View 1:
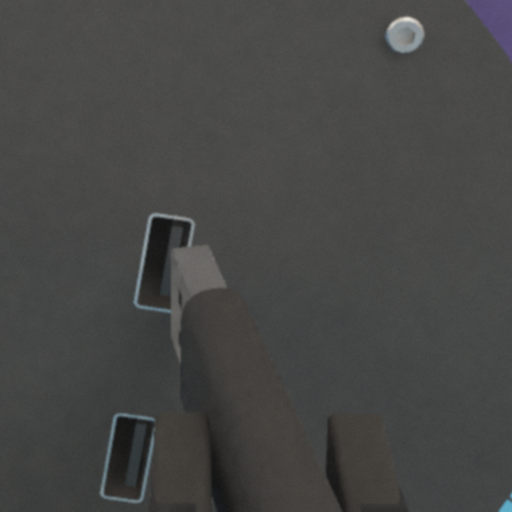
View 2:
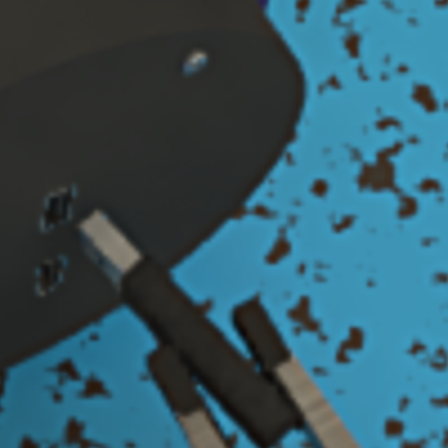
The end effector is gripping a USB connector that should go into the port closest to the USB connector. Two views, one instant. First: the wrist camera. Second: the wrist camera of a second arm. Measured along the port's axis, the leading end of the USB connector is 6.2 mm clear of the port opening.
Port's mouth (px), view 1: (164, 263)
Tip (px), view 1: (189, 290)
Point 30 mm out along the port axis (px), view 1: (155, 415)
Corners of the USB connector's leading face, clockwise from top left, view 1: (170, 247), (208, 243), (207, 332), (170, 336)
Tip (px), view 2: (90, 229)
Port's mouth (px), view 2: (57, 208)
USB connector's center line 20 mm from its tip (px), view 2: (165, 310)
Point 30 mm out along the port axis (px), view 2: (139, 350)
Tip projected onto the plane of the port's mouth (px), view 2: (73, 200)
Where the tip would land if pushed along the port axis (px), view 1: (189, 264)

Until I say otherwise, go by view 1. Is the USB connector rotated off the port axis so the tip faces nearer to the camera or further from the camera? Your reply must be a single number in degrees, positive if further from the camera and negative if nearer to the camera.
-1

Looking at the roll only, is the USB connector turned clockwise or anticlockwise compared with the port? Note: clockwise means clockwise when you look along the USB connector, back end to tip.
Anticlockwise

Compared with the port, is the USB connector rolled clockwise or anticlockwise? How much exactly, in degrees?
9 degrees anticlockwise

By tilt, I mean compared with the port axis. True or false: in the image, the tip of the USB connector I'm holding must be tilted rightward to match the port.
True

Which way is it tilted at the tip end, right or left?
left

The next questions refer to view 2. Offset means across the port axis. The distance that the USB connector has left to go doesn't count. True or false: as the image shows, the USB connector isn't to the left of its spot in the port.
True

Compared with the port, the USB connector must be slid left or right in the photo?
Left

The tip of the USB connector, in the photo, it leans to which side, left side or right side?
left

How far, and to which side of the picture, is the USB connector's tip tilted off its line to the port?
12° to the left
